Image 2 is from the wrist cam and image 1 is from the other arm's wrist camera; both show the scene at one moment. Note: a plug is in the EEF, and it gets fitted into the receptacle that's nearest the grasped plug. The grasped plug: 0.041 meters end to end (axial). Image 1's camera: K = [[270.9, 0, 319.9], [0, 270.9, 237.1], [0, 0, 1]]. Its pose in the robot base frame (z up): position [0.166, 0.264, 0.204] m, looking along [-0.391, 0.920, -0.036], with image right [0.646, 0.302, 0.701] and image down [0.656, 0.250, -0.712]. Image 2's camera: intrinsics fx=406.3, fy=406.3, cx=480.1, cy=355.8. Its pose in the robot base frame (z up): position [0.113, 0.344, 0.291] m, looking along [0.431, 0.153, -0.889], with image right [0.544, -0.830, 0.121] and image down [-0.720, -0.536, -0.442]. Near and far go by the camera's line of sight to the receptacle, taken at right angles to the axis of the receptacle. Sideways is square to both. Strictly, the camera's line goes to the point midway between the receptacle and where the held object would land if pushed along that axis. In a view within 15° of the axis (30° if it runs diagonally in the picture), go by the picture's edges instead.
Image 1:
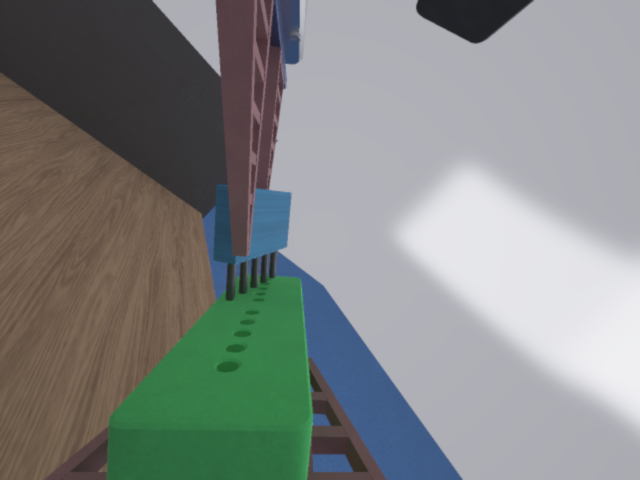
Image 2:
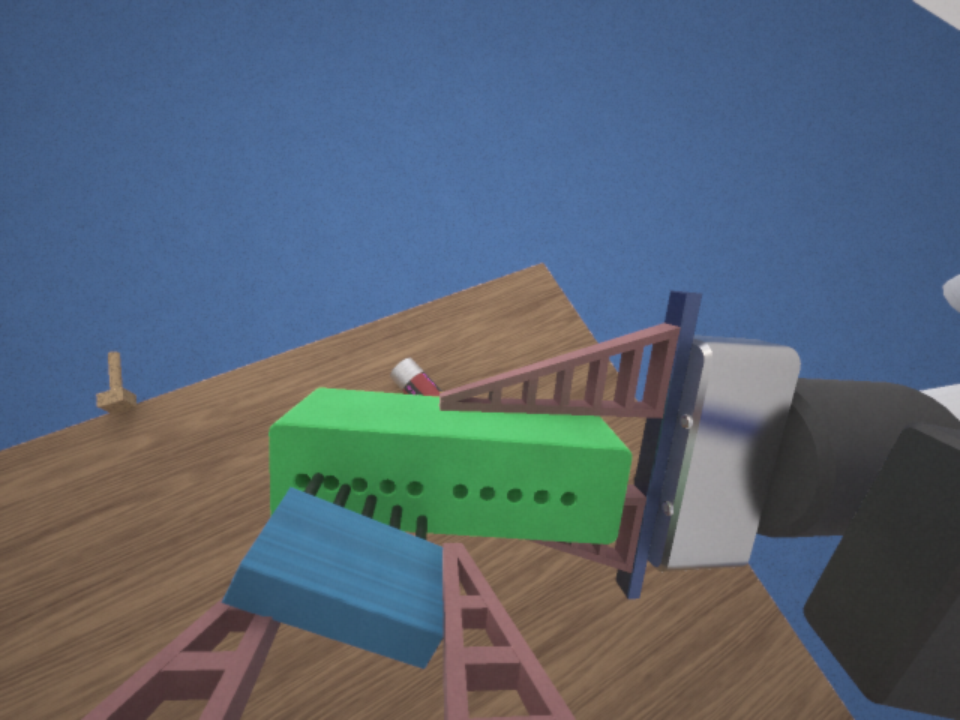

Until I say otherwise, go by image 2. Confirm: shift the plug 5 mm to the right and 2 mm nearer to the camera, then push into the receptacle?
Not yet. That move goes the wrong way. Tilt the plug's back end 3.9 degrees to the left, pivoting on its leading end. Twist it 23.1 degrees anticlockwise, as seen from its back end. Shift the plug 5 mm to the left and 2 mm nearer to the camera. Then push it straight in.
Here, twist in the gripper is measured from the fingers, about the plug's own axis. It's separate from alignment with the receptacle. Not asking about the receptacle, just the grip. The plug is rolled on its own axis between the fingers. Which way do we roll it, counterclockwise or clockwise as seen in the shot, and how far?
Counterclockwise, 23.1°
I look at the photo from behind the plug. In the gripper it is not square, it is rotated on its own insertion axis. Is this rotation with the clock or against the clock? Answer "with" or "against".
with
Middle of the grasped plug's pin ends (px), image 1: [253, 286]
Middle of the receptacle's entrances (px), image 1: [262, 288]
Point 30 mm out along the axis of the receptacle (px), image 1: [267, 219]
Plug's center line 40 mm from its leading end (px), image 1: [260, 191]
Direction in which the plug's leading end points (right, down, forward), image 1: [-0.10, 0.98, 0.15]
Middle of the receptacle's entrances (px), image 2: [359, 485]
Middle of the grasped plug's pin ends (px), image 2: [371, 499]
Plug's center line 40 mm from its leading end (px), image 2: [338, 617]
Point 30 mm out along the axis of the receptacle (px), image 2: [322, 559]
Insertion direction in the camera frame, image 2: [-0.03, -0.22, 0.98]
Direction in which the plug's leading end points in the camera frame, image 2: [-0.10, -0.22, 0.97]
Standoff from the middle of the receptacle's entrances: 1 mm
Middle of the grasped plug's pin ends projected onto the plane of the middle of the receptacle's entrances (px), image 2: [372, 496]
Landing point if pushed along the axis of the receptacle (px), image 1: [253, 290]
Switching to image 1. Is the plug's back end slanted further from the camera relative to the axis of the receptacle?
No
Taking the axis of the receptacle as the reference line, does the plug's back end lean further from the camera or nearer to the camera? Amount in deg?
Nearer, 4.2 degrees
